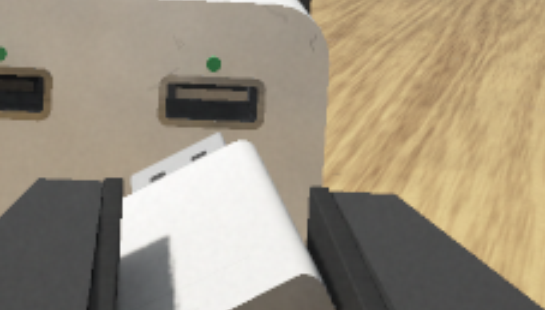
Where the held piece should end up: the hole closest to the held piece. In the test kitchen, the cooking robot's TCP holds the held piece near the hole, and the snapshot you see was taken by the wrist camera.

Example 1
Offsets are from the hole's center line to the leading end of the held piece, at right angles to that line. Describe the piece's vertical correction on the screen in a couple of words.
Move it up

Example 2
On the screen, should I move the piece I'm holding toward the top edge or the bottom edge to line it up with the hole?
top

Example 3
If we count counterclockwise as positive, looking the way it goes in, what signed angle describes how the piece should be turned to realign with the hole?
-29°

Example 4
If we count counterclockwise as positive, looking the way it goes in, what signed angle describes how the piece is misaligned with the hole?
29°

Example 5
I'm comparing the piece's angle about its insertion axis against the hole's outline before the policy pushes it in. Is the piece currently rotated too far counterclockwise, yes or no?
Yes.

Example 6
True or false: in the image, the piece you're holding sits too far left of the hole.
True

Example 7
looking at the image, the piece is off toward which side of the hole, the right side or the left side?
the left side

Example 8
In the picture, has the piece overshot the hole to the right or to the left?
It has overshot to the left.

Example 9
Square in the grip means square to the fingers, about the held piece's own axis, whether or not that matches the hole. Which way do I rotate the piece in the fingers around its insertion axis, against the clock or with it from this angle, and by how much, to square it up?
With the clock, 29°

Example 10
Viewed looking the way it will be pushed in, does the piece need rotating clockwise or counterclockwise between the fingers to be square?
clockwise

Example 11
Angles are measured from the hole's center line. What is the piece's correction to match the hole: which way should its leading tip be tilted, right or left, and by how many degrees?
Right, 3 degrees

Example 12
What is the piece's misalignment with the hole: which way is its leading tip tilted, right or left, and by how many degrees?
Left, 3 degrees

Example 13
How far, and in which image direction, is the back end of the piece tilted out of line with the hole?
3° to the right
